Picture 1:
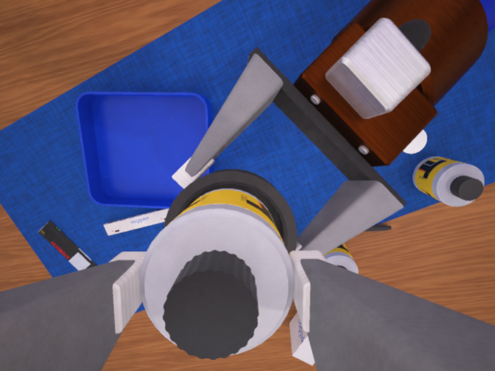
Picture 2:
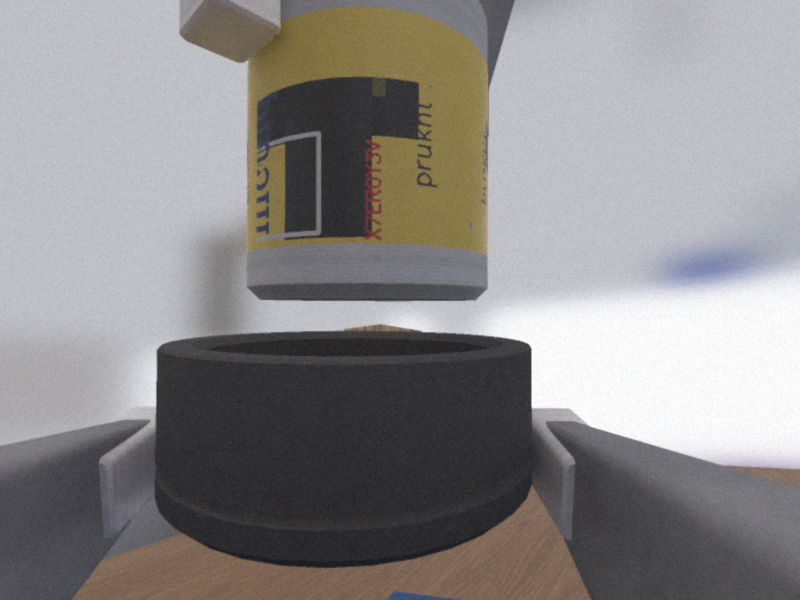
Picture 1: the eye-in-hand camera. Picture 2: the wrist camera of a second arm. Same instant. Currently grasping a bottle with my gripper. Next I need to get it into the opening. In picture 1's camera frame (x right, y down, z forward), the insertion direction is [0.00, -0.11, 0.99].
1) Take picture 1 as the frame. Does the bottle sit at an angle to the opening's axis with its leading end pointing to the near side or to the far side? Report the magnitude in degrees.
0.1° to the far side

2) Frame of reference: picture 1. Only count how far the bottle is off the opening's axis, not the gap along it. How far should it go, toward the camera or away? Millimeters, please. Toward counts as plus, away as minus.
-3.9 mm

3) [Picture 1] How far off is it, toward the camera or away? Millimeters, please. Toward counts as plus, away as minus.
+3.9 mm

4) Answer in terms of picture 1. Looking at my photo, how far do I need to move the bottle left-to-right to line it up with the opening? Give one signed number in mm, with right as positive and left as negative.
+1.3 mm

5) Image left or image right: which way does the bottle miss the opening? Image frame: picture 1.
Image left
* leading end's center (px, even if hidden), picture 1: (228, 234)
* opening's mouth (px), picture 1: (230, 238)
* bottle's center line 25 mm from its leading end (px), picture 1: (223, 255)
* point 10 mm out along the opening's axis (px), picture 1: (228, 245)
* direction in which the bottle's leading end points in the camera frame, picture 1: [-0.01, -0.11, 0.99]
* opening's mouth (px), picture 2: (353, 339)
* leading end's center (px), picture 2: (369, 300)
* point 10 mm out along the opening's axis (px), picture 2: (353, 285)
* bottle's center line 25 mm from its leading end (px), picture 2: (369, 161)
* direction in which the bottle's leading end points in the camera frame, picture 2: [0.00, 1.00, -0.01]
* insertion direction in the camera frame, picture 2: [-0.01, 1.00, -0.02]
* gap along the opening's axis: 7.3 mm
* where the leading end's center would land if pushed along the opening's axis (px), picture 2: (369, 340)
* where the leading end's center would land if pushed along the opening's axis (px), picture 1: (229, 230)

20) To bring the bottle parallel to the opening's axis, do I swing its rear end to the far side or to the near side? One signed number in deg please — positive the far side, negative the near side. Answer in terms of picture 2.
+0.2

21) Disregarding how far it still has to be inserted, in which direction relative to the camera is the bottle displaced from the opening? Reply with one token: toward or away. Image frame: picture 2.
toward

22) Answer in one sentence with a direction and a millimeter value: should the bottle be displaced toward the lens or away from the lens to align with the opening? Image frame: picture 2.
It should be displaced 2.8 mm away from the lens.
